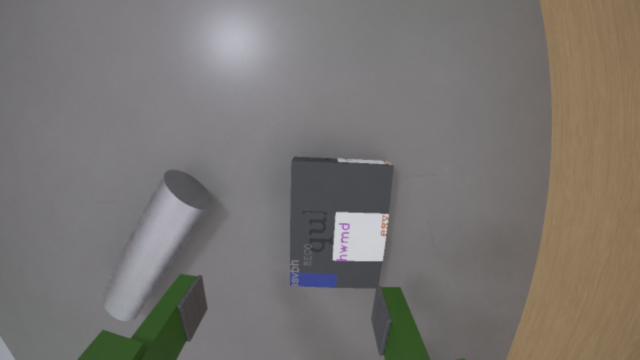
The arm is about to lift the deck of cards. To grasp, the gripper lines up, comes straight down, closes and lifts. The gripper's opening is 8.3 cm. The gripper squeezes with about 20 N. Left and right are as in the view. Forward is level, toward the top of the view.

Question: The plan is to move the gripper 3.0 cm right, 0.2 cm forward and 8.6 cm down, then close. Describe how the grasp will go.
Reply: It's held firmly, and lifts cleanly.

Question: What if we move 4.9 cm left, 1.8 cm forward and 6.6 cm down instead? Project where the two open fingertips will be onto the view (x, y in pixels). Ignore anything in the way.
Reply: (172, 212) and (285, 220)

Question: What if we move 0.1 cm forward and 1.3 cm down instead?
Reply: (212, 276) and (369, 285)
